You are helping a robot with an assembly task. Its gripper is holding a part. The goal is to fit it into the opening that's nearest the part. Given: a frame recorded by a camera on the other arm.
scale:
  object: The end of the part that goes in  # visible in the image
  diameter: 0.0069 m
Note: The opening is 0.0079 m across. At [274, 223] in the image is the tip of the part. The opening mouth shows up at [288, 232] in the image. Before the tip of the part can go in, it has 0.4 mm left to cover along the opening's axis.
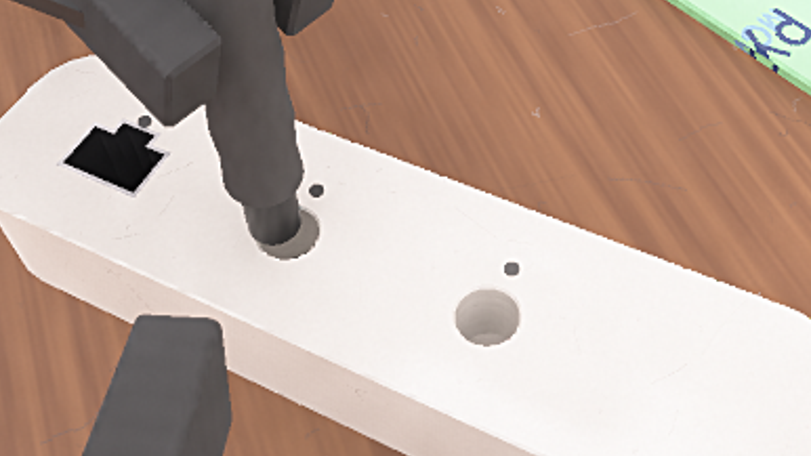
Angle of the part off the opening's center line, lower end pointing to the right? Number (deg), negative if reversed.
-2
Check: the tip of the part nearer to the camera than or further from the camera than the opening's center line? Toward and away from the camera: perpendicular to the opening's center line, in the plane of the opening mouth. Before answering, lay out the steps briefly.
Lower end at [274, 223], opening at [288, 232]
Gap along the axis ≈ 0.4 mm
Pushed straight in, it lands at [275, 225]
Its miss has a component of 10.3 px further from the camera
Scale that way ≈ 6.31 px/mm
Offset = 10.3 / 6.31 = 1.6 mm
=> Further
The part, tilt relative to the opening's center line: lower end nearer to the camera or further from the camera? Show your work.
If it were straight, the part would be seen about 36° from end-on
It's seen about 32° from end-on
Its upper end leans 36 - 32 = 4° nearer to the camera, so its lower end points further from the camera
=> Further
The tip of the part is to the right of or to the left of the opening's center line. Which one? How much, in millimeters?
Left, 1.3 mm
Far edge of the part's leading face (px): [268, 201]
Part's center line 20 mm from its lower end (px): [254, 131]
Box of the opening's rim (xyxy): [257, 206, 318, 258]
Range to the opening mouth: 14.3 cm
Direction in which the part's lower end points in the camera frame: [0.00, 0.59, 0.81]
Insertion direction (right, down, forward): [0.05, 0.63, 0.77]
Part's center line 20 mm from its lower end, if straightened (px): [245, 124]
